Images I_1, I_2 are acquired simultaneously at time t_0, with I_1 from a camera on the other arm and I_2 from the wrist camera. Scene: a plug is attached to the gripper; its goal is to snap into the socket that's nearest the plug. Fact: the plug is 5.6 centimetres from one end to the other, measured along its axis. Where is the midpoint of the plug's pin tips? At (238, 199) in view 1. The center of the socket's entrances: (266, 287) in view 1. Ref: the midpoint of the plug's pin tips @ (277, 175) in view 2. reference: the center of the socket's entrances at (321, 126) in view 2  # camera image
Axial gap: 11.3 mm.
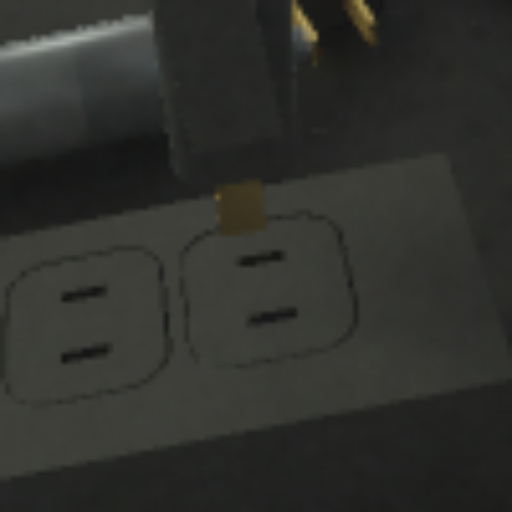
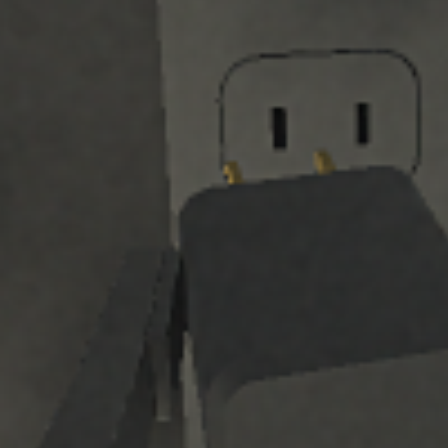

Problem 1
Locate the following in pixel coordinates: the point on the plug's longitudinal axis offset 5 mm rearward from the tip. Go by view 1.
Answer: (235, 174)

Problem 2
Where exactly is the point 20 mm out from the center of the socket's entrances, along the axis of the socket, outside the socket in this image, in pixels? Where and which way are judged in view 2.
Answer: (331, 193)

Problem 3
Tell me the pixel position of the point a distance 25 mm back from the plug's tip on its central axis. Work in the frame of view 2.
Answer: (310, 262)

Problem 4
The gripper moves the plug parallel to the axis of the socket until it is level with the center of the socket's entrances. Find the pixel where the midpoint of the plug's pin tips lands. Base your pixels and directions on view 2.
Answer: (275, 139)

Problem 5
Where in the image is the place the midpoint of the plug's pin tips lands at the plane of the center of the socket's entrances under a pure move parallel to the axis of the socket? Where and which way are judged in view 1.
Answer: (250, 258)

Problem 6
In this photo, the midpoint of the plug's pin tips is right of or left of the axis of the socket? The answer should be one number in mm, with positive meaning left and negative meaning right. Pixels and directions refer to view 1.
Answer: 1.5

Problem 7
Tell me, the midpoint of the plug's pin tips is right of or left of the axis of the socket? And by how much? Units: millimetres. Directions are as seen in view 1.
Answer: 1.5 mm left

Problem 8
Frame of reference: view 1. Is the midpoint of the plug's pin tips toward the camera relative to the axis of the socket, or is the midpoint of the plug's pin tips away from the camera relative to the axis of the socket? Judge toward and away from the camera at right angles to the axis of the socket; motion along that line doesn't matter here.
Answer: away

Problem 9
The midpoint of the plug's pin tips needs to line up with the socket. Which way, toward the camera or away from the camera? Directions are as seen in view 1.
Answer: toward
